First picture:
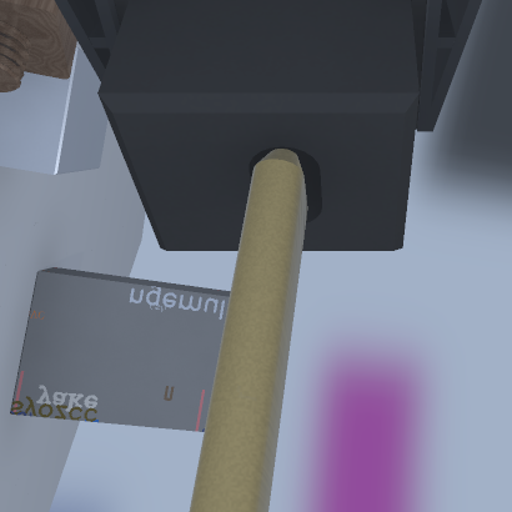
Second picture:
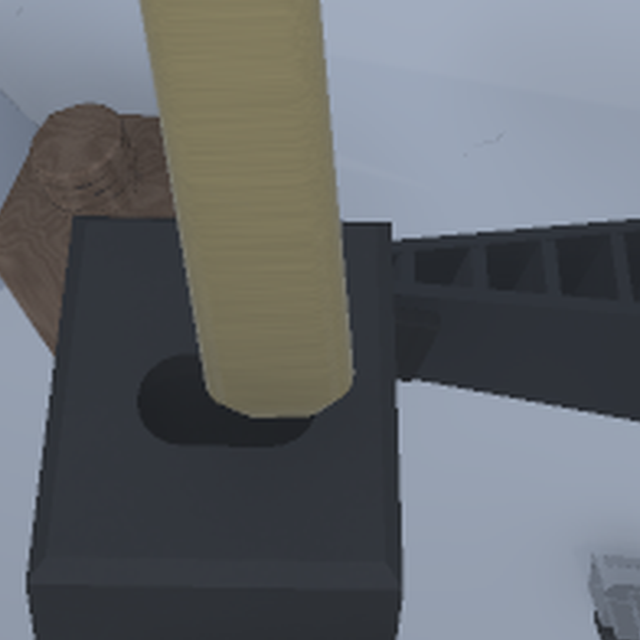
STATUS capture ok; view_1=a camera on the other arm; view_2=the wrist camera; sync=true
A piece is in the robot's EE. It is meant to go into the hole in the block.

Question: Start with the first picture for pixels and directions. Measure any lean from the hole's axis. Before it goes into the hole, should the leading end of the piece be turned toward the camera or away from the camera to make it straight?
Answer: away

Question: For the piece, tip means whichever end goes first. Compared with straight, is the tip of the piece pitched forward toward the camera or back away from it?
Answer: The tip is pitched forward toward the camera.

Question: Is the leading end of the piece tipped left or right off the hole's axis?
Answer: right

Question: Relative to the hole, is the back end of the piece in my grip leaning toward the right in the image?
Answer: No

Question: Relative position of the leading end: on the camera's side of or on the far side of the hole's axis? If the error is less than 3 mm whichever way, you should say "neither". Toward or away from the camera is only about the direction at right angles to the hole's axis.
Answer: camera's side

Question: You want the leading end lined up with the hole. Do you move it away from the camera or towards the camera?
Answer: away
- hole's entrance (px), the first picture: (286, 189)
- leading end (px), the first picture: (285, 167)
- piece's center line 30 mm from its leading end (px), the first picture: (253, 372)
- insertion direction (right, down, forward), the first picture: [0.00, -0.79, 0.62]
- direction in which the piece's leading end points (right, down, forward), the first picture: [0.07, -0.84, 0.53]
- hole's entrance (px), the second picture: (227, 399)
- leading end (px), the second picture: (282, 399)
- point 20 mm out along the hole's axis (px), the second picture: (227, 290)
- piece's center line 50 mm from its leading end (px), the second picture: (237, 57)
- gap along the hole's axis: 0.7 mm
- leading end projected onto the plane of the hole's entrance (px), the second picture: (282, 402)
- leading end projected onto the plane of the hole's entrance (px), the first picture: (285, 164)
